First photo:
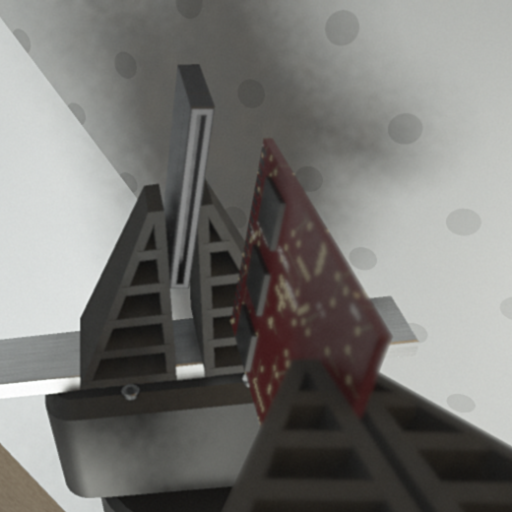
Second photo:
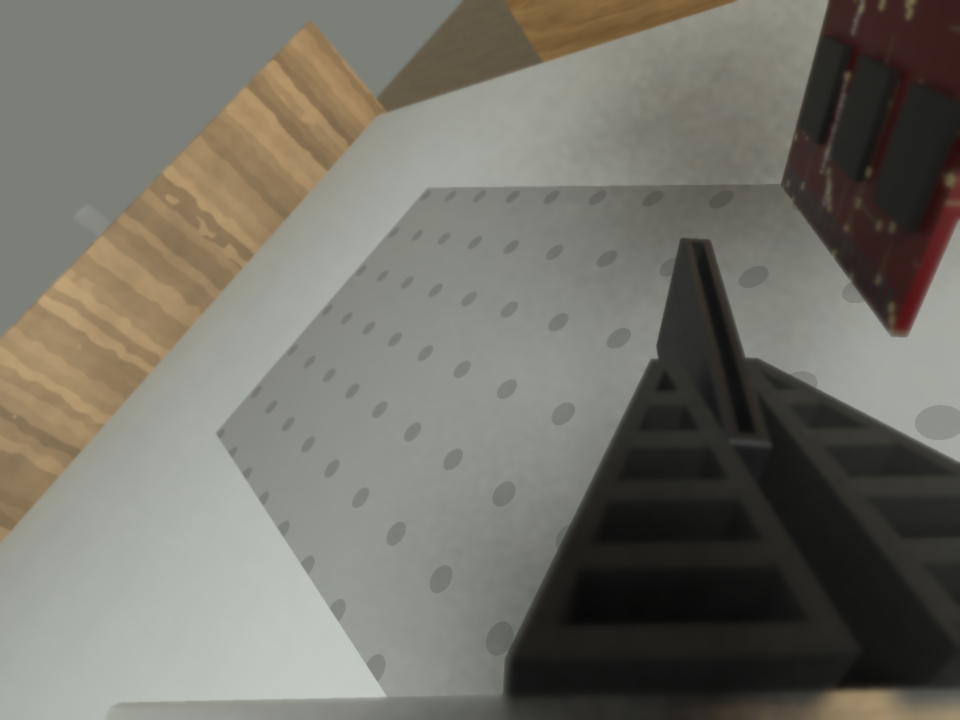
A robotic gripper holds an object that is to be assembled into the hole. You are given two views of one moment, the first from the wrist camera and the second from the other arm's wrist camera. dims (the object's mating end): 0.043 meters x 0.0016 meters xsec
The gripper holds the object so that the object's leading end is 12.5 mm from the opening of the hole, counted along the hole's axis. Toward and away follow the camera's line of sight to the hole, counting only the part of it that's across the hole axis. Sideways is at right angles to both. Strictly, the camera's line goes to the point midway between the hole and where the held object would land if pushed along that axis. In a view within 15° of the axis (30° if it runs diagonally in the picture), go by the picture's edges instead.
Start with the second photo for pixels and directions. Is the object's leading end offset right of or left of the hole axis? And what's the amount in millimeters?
10.1 mm right
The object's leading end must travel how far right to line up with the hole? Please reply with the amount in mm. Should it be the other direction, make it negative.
-10.1
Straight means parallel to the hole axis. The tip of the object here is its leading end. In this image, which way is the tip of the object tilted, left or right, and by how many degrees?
Right, 3 degrees
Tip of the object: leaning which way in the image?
Right
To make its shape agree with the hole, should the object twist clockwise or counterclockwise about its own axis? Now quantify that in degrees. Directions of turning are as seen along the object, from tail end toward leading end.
0°
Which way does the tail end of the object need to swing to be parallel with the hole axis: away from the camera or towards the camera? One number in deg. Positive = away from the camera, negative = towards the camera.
-5
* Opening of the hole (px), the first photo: [189, 208]
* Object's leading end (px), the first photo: [249, 238]
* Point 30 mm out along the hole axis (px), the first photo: [208, 291]
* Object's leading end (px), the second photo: [830, 246]
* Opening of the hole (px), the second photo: [717, 320]
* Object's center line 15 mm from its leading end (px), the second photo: [869, 124]
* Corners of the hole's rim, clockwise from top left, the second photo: [691, 241], [703, 242], [756, 434], [738, 432]
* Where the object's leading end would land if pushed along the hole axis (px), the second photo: [798, 324]
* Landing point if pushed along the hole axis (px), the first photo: [238, 206]
